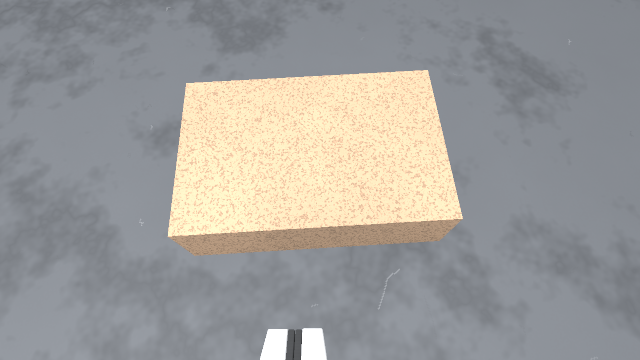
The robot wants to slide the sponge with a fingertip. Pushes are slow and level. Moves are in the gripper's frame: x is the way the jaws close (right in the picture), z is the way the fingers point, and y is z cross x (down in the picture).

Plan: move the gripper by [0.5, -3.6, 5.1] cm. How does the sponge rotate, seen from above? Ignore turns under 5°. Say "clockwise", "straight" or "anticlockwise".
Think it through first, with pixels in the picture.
The push goes from [296, 341] to [309, 178].
In the picture, it goes mostly up.
The center of mass is at [312, 161].
The push's line passes through the center of mass.
Pushing up, through the center of mass, slides it with almost no turn.
Answer: straight
